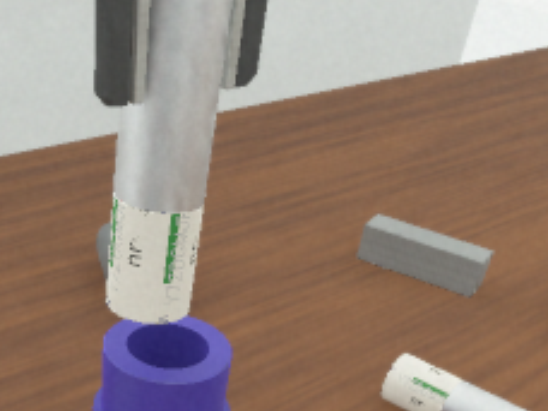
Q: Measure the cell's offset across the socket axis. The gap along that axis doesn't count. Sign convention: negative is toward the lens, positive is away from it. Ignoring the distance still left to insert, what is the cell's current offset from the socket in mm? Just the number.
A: -2.2

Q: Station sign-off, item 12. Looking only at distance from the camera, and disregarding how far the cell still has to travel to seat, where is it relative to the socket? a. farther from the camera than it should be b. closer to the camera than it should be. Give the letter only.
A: b

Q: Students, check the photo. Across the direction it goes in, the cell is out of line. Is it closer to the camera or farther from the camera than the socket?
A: Closer

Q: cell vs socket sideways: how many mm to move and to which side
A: 5.3 mm, right

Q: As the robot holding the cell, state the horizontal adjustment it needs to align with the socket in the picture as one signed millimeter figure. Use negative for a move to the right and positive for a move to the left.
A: -5.3 mm

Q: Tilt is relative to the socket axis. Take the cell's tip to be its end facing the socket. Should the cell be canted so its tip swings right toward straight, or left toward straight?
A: Right

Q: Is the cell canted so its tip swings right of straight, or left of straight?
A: Left

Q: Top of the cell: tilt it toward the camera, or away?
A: Toward
